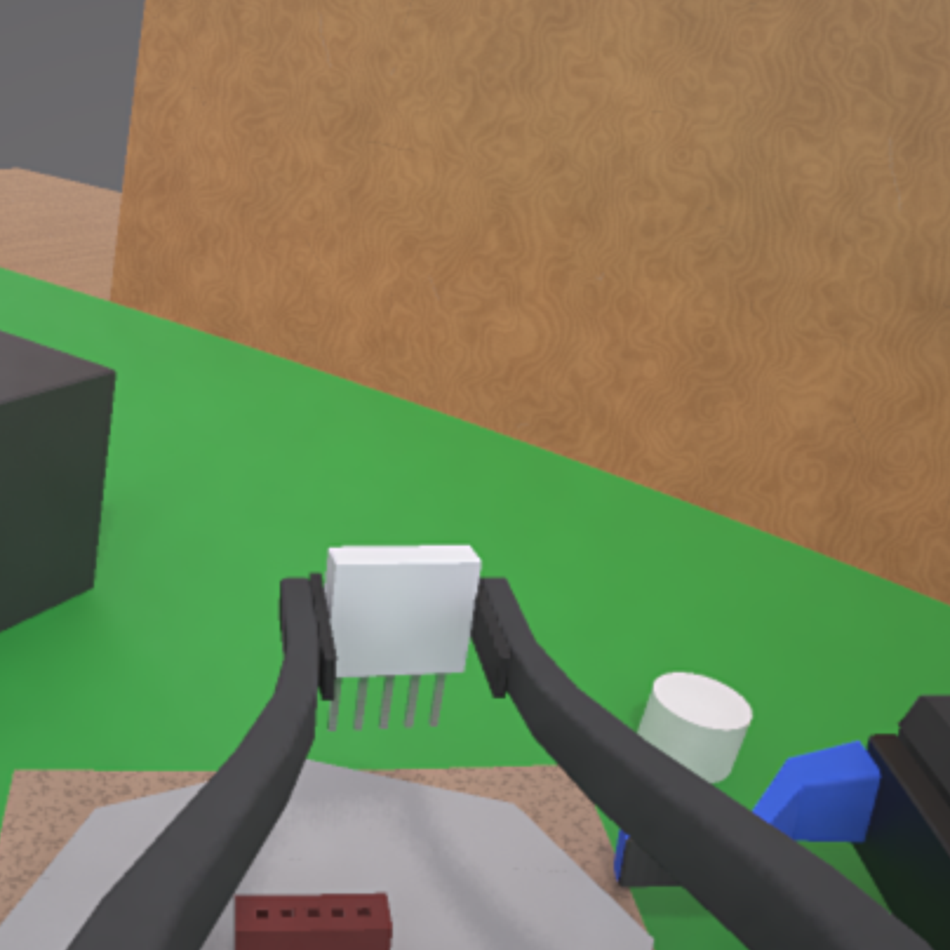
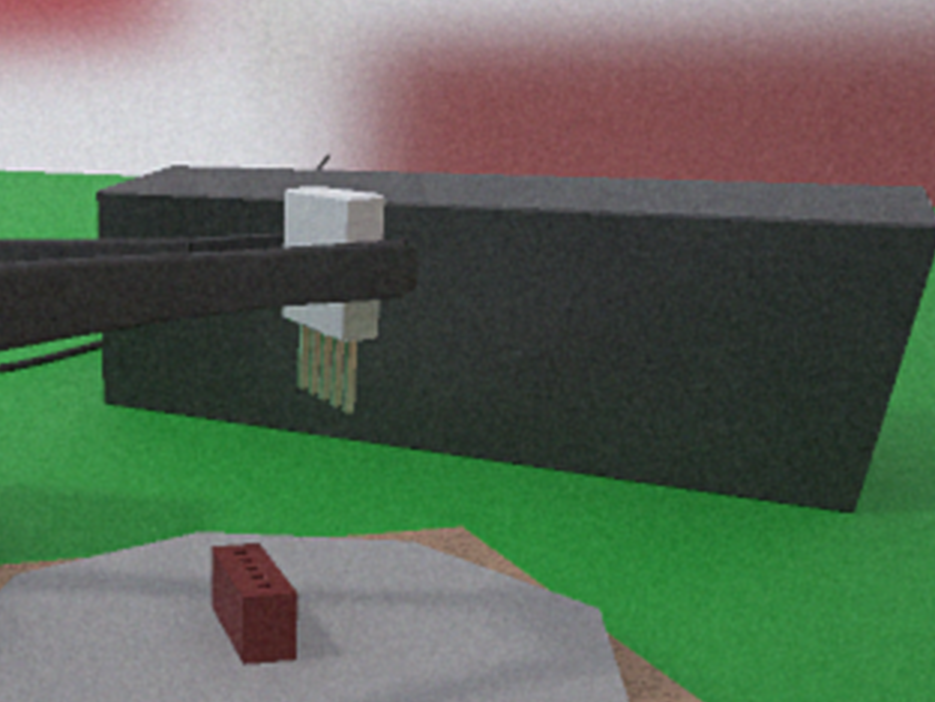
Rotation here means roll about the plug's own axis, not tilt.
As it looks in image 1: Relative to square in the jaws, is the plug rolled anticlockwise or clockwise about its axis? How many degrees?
7° anticlockwise
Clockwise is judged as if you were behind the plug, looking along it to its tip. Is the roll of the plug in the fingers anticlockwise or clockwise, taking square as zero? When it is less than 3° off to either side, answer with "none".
Anticlockwise
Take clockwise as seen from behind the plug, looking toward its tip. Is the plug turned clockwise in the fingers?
No
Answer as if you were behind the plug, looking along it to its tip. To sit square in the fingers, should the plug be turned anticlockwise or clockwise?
Clockwise
